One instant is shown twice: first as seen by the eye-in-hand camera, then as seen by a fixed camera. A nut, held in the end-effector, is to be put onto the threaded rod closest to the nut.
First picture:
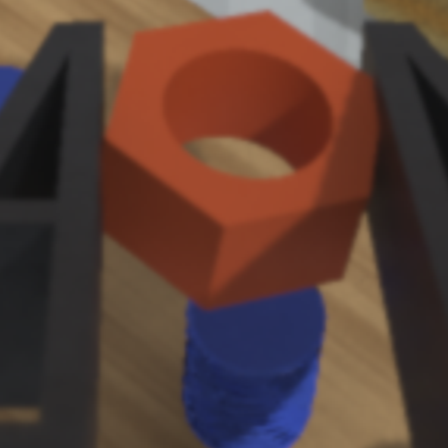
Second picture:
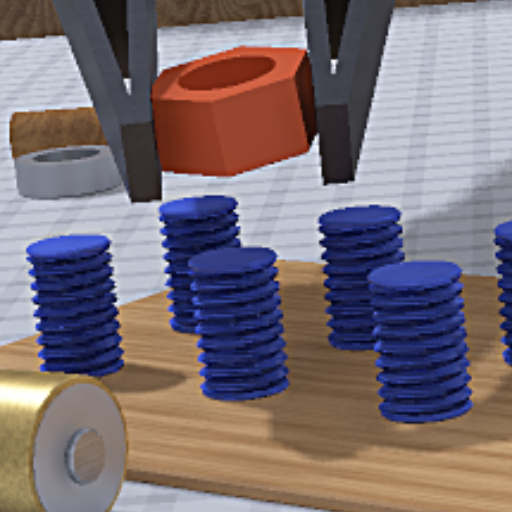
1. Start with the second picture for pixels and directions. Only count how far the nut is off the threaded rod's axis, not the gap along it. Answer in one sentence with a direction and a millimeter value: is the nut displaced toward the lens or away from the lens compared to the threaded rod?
It is displaced 2.3 mm toward the lens.

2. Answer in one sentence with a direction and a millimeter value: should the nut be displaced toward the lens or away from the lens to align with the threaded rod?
It should be displaced 2.3 mm away from the lens.

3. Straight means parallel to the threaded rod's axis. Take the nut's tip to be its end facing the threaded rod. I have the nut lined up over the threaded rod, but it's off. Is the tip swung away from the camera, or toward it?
Away from the camera.

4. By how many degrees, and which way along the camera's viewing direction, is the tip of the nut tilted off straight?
8.6° away from the camera

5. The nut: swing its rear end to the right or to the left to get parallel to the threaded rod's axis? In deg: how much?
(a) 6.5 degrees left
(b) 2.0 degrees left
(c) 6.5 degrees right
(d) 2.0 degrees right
c

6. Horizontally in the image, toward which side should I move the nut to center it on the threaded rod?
The left.
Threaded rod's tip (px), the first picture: [257, 310]
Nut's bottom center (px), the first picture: [228, 199]
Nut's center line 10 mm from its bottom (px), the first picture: [247, 113]
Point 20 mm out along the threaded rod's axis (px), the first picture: [271, 186]
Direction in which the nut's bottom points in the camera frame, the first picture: [-0.11, 0.71, 0.70]
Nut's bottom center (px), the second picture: [243, 148]
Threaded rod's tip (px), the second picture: [232, 255]
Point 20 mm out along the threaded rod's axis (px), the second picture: [216, 103]
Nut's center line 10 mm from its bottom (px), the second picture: [227, 74]
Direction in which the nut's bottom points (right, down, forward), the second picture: [0.18, 0.90, 0.39]
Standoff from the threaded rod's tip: 14.3 mm
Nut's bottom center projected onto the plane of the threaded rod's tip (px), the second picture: [254, 257]
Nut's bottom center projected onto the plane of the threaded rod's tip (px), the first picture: [221, 287]
